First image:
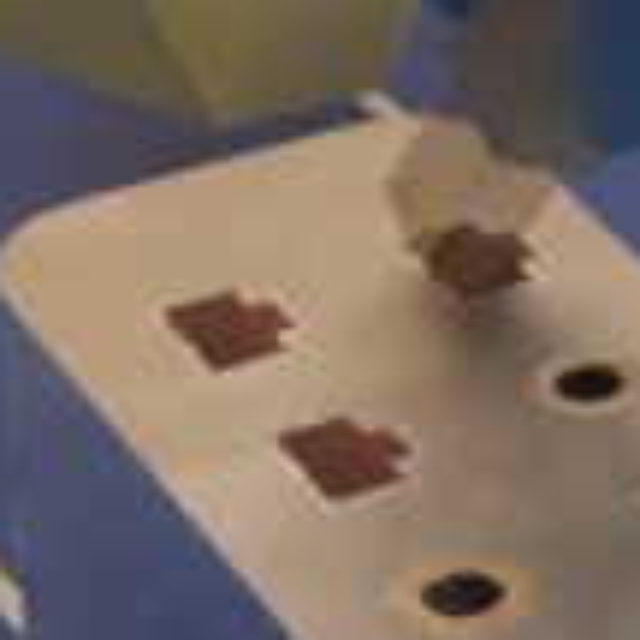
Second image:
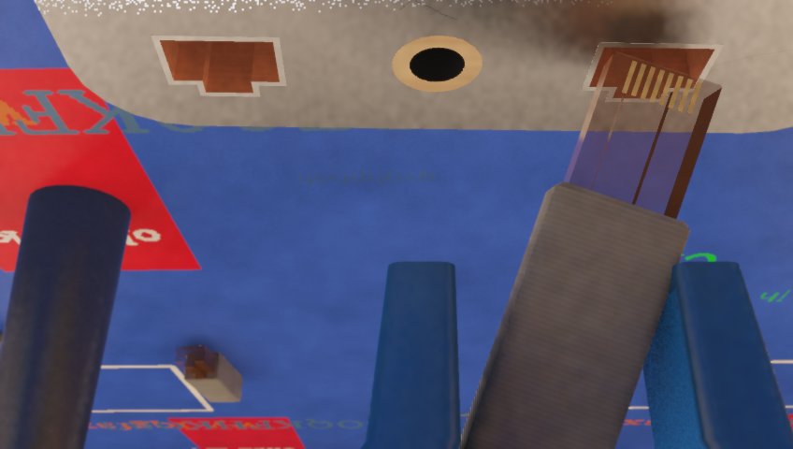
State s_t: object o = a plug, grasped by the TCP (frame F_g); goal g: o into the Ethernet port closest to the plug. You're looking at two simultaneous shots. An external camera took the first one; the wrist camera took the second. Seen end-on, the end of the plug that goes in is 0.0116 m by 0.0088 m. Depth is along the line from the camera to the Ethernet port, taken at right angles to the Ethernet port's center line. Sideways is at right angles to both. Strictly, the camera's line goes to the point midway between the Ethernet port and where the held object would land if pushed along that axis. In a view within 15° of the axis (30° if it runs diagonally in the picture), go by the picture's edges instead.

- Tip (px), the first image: [434, 238]
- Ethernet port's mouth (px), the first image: [467, 260]
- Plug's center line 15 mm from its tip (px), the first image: [516, 115]
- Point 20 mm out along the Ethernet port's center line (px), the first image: [456, 59]
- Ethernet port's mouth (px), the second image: [650, 68]
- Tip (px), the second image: [661, 74]
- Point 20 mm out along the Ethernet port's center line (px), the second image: [676, 226]
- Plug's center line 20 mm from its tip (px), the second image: [600, 249]
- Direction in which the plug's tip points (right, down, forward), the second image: [0.33, -0.94, 0.01]
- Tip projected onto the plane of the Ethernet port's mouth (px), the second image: [656, 50]
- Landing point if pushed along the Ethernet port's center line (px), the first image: [436, 271]
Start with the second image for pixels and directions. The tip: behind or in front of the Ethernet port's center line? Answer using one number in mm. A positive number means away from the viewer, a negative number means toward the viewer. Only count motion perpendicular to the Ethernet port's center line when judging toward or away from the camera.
-3.0
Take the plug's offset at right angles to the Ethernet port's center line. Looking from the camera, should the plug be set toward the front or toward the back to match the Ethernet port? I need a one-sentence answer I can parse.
It should be set toward the back.
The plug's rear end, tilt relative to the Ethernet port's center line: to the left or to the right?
Left
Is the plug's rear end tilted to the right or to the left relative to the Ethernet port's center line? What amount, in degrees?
27° left
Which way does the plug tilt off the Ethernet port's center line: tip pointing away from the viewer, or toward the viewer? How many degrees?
18° toward
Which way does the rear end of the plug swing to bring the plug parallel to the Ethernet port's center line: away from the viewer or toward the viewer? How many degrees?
18° toward
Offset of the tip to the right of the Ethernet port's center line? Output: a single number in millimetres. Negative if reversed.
1.0
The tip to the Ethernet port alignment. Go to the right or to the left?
Left
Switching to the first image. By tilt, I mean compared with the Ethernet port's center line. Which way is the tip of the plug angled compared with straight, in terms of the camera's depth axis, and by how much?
Away from the camera, 8°
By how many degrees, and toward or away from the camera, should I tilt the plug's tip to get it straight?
8 degrees, toward the camera.
